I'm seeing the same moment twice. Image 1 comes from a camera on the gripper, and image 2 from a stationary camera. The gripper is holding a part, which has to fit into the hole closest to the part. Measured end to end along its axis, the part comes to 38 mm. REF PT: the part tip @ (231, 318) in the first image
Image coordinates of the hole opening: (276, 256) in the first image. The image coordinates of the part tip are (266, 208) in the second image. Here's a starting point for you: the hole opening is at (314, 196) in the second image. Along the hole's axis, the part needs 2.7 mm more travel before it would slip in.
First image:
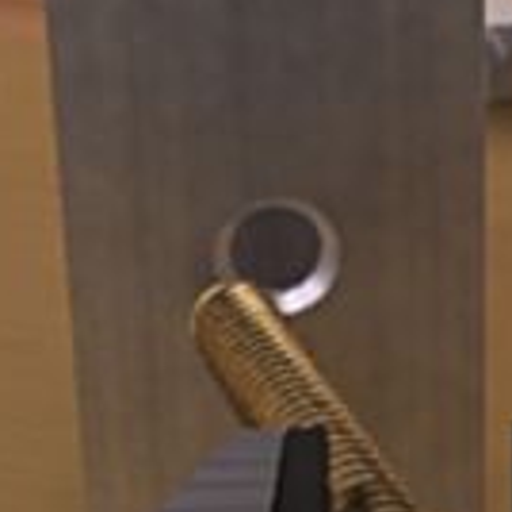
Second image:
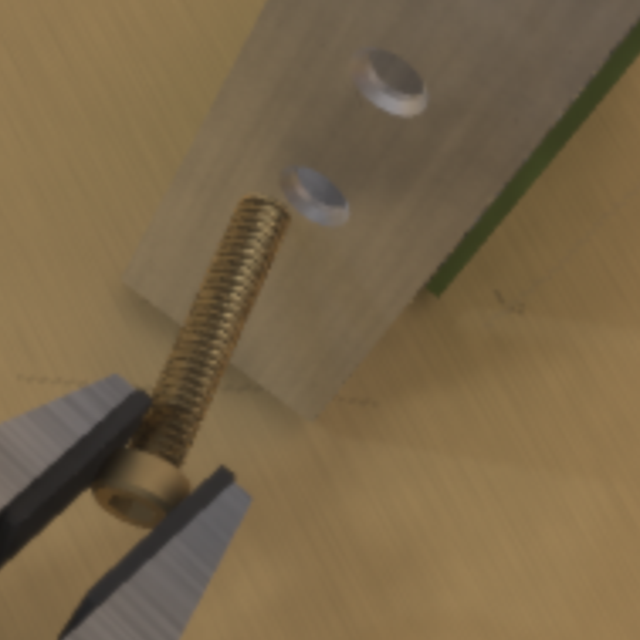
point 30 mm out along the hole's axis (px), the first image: (299, 491)
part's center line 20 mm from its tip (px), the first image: (326, 467)
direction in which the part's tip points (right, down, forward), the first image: [-0.38, -0.28, 0.88]
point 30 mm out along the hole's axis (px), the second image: (143, 395)
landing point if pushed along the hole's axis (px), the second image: (280, 191)
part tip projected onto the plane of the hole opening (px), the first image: (231, 301)

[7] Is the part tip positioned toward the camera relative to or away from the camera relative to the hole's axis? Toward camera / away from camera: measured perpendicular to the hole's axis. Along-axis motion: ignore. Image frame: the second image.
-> away

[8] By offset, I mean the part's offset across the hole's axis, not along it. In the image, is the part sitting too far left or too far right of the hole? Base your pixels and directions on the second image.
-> Left
